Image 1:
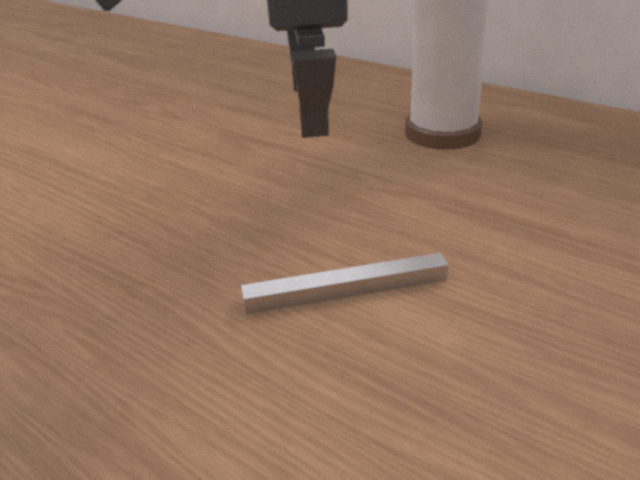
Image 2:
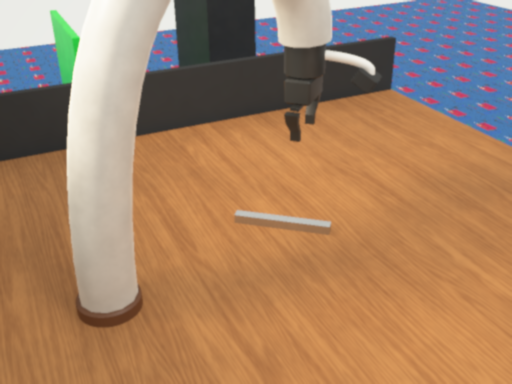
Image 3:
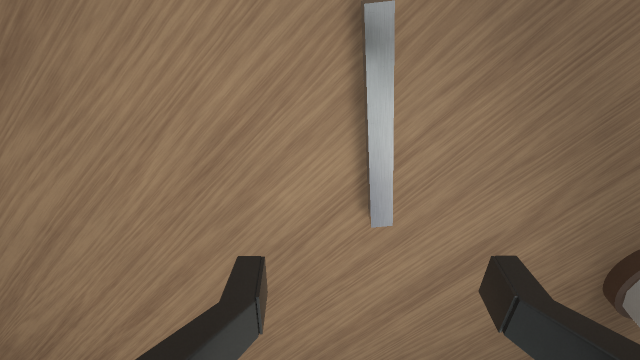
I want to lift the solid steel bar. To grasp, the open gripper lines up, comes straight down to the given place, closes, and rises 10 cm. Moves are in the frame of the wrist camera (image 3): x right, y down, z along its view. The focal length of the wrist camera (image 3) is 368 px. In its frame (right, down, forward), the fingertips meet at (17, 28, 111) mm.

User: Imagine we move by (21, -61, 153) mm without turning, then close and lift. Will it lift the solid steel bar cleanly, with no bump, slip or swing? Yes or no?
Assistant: Yes
